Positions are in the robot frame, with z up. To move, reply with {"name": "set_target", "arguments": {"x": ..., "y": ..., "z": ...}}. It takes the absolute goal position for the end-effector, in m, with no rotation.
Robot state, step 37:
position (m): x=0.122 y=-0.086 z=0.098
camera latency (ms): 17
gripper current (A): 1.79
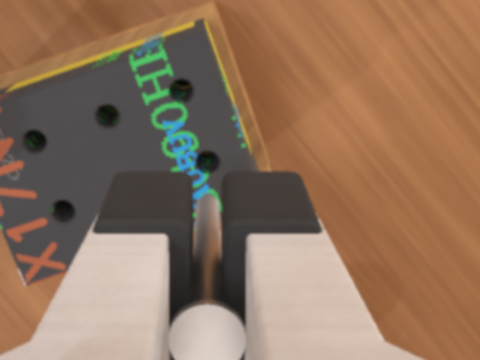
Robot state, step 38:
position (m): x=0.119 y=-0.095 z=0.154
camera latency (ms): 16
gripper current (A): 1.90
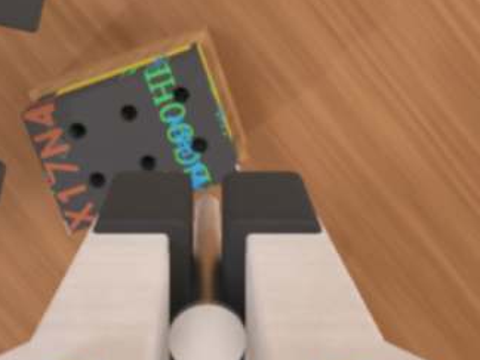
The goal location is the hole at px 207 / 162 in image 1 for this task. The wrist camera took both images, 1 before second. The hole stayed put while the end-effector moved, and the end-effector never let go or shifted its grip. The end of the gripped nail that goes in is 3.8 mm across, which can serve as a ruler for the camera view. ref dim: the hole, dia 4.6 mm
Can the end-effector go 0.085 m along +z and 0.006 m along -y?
{"name": "set_target", "arguments": {"x": 0.119, "y": -0.101, "z": 0.239}}

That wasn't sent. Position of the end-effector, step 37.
x=0.122 y=-0.086 z=0.098
